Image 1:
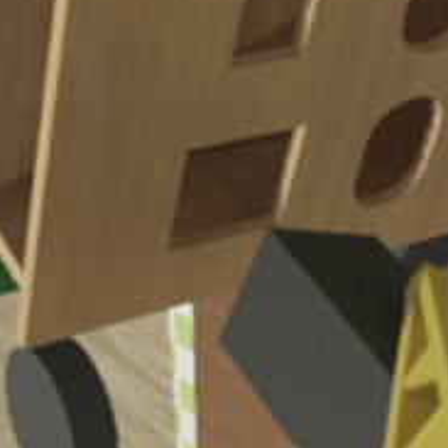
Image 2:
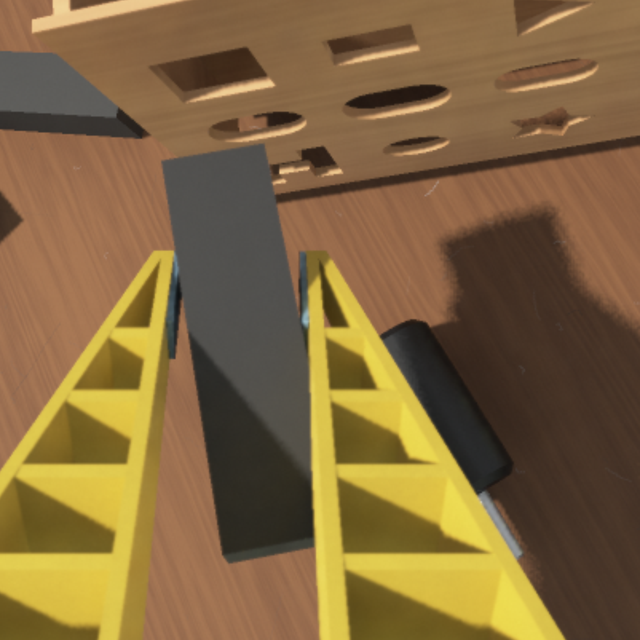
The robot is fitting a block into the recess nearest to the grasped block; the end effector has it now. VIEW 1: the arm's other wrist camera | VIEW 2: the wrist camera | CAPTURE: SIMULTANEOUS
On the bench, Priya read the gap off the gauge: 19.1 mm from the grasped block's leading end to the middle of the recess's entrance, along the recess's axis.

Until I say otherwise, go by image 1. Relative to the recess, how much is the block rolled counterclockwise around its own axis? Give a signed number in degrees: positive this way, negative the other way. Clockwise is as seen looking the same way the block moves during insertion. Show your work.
Across its leading end, its midline runs from x=272, y=340 to x=323, y=231
Matched to the recess, that would run from x=288, y=339 to x=307, y=232
So it's rolled about 16° clockwise
Final answer: -16
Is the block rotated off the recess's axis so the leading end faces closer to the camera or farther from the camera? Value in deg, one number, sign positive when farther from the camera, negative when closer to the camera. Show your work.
If it were straight, the block would be seen about 57° from end-on
It's seen about 49° from end-on
Its tail end leans 57 - 49 = 8° closer to the camera, so its leading end points farther from the camera
Final answer: 8
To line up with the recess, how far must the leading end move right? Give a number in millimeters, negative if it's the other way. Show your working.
Leading end at x=297, y=287, recess at x=235, y=190
Gap along the axis ≈ 19.1 mm
Pushed straight in, it lands at x=224, y=193
Its miss has a component of 11.0 px left
Scale that way ≈ 7.39 px/mm
Offset = 11.0 / 7.39 = 1.5 mm
Final answer: 1.5
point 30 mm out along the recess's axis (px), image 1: x=354, y=340
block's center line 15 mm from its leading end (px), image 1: x=356, y=358
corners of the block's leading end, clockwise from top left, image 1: x=267, y=226, x=376, y=235, x=324, y=341, x=217, y=340
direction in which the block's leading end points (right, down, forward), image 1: [-0.53, -0.57, 0.63]
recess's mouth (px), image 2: x=213, y=76
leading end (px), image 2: x=216, y=173
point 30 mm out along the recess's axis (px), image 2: x=224, y=236
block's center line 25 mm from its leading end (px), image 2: x=240, y=309
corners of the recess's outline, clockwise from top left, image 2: x=147, y=66, x=246, y=46, x=275, y=86, x=183, y=103
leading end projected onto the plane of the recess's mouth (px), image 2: x=209, y=73
